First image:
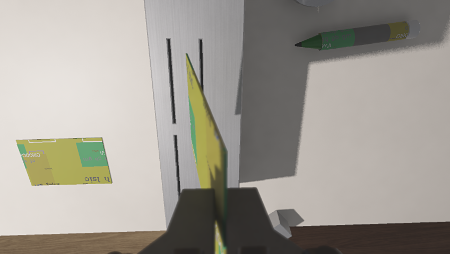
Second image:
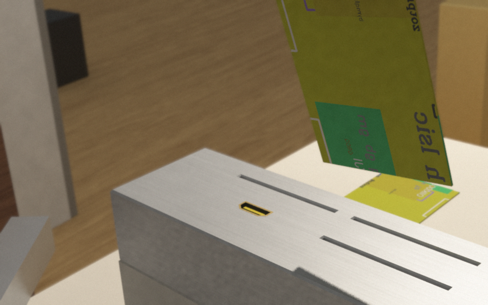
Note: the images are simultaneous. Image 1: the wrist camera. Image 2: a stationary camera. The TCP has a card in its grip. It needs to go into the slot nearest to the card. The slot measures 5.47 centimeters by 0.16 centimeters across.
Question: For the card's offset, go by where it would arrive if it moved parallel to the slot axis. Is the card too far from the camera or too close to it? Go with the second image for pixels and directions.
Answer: Too far from the camera, by 4.9 mm.
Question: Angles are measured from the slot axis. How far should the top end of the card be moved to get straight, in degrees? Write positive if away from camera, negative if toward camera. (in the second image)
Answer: +7°
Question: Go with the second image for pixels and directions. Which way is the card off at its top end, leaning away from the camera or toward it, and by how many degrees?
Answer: Toward the camera, 7°
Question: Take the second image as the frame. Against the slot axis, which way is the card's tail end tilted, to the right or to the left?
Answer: Left
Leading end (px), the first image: (189, 103)
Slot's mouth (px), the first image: (202, 84)
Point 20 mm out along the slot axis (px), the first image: (199, 92)
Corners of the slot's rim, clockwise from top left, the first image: (199, 40), (202, 40), (204, 122), (201, 122)
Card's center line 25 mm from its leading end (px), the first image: (195, 126)
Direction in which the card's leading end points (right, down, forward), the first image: [-0.22, -0.48, 0.85]
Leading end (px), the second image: (383, 173)
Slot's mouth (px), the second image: (381, 261)
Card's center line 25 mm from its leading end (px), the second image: (368, 111)
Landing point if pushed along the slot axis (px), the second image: (382, 254)
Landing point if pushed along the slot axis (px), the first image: (195, 87)
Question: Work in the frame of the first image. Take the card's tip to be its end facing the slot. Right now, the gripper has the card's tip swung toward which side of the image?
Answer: Left
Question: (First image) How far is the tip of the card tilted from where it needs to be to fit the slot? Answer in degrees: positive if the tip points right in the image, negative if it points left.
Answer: -14°
